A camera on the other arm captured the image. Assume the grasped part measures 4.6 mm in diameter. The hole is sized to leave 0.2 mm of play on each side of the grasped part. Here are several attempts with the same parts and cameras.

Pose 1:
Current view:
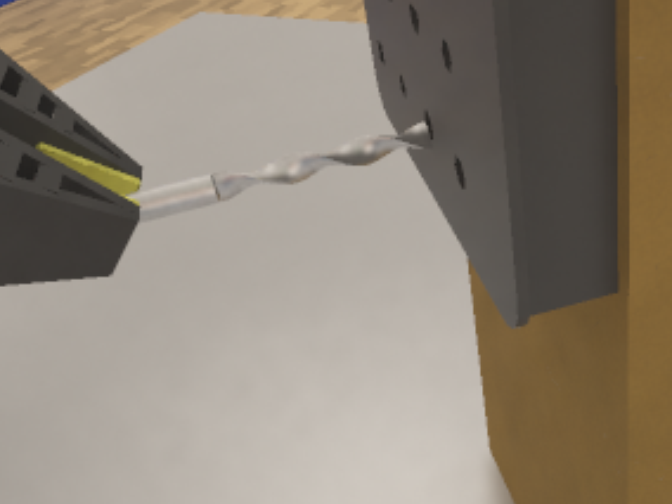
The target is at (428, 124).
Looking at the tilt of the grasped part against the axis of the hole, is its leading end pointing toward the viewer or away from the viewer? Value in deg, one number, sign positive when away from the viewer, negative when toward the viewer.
3.4
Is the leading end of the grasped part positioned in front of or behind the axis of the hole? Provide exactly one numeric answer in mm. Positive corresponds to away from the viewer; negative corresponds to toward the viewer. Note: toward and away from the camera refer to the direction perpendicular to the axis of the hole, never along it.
0.8
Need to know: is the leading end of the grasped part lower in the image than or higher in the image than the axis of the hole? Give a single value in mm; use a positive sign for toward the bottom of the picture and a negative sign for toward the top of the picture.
1.5
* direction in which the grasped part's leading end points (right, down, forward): [0.91, -0.28, 0.31]

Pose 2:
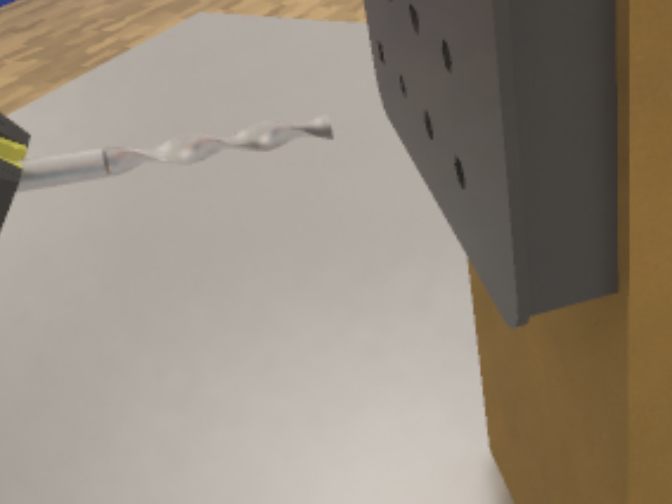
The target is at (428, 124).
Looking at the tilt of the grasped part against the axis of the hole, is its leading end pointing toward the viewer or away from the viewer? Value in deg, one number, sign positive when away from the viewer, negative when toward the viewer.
2.4
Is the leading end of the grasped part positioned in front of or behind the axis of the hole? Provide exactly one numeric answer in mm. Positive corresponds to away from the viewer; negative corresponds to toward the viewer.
6.1
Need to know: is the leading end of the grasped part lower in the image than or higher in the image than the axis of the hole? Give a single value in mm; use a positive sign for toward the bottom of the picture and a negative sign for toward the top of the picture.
-2.9
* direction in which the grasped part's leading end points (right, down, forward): [0.93, -0.20, 0.31]

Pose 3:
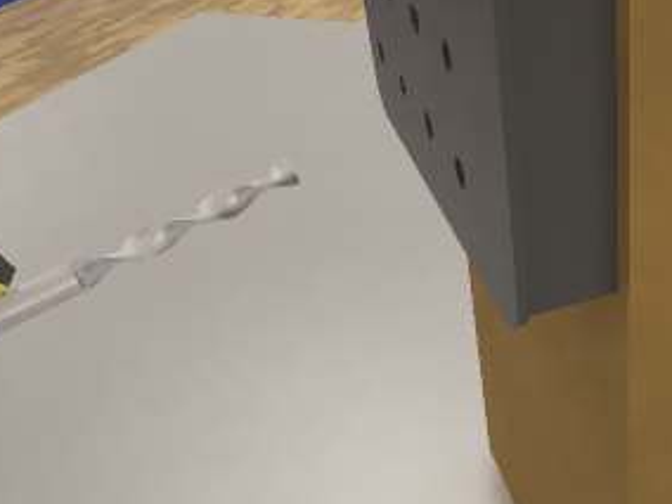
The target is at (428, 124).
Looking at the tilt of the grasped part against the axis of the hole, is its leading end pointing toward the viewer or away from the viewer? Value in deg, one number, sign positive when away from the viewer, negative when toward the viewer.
9.6
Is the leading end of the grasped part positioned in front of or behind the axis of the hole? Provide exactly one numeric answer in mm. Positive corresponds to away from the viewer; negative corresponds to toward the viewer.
0.1
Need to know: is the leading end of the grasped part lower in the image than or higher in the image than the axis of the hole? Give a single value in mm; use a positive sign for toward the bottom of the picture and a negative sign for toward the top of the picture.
2.7
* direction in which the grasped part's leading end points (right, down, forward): [0.80, -0.47, 0.37]

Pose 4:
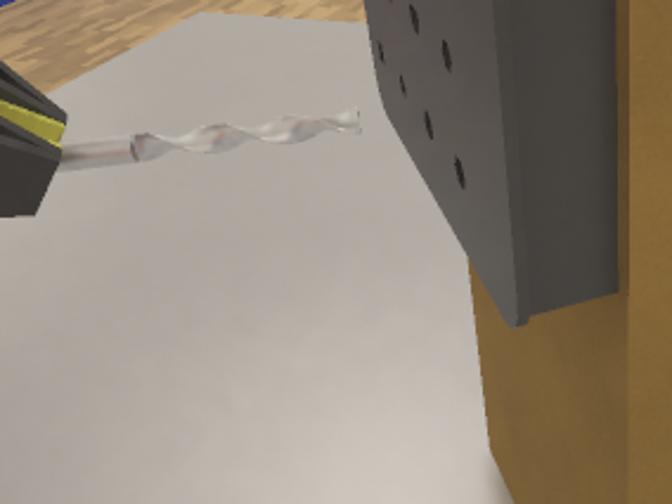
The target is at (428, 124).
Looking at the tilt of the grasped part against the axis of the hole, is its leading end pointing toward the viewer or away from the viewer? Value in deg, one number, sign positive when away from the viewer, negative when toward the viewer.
-10.9
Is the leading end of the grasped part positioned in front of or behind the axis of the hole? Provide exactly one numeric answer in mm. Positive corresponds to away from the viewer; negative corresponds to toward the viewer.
-1.2
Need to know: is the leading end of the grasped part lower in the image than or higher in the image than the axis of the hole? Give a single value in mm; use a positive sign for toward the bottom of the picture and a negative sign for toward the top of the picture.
-2.8
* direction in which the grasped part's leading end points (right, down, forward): [0.99, -0.14, 0.09]

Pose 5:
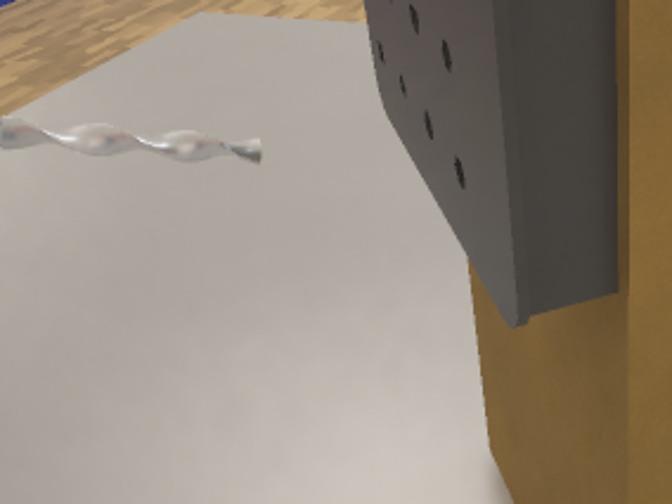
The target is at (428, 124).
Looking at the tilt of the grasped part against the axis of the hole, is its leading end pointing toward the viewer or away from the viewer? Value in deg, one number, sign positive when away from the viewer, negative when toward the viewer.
8.7
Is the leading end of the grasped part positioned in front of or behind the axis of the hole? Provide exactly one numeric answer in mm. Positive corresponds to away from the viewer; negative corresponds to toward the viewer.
-3.0
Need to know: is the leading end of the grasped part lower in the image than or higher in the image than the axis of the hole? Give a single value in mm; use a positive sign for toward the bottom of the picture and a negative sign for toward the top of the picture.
-1.1
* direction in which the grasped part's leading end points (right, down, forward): [0.90, 0.03, 0.43]

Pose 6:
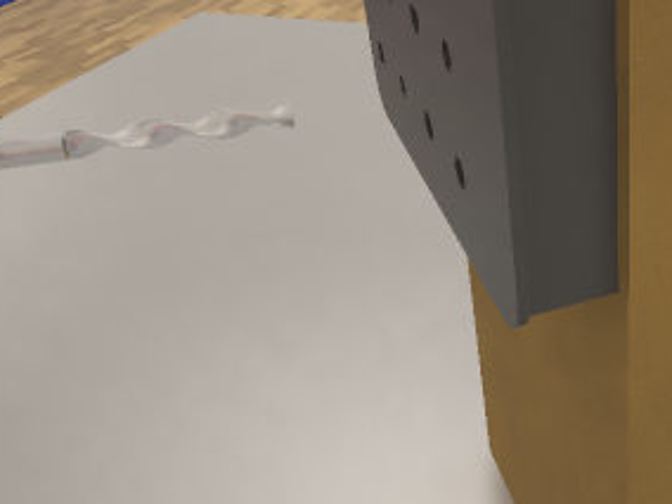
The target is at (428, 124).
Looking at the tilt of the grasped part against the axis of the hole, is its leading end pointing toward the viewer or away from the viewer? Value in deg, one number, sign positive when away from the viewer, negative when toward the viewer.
-3.3
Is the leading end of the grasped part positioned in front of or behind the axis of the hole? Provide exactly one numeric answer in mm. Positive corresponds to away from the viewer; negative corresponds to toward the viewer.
6.7
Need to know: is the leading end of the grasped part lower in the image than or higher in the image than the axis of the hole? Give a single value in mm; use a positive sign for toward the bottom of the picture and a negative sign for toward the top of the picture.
-5.7
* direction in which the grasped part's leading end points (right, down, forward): [0.96, -0.17, 0.22]
